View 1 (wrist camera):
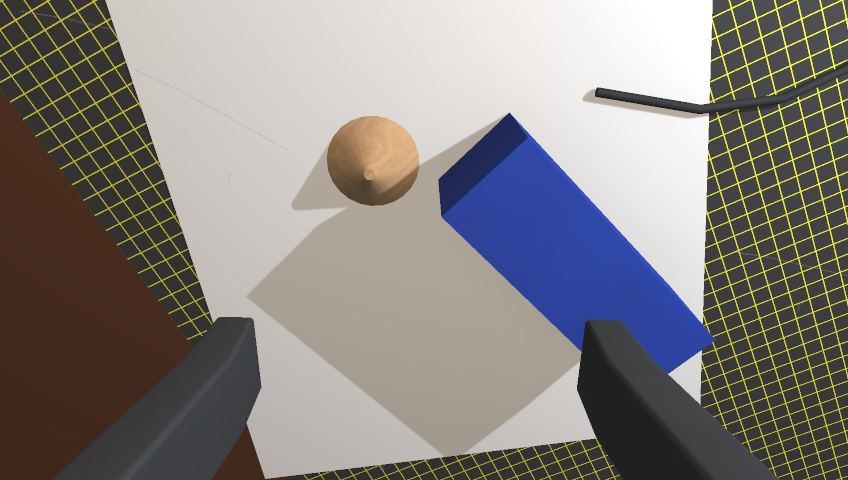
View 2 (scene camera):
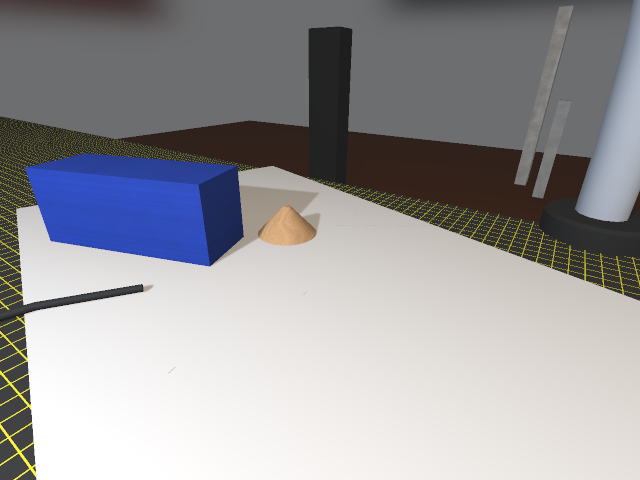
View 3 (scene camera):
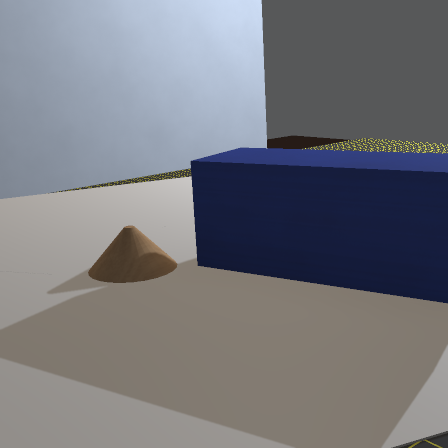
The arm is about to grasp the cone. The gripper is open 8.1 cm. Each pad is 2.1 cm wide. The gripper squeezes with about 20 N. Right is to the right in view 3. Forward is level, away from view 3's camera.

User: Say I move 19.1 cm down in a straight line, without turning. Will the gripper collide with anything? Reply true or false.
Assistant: true
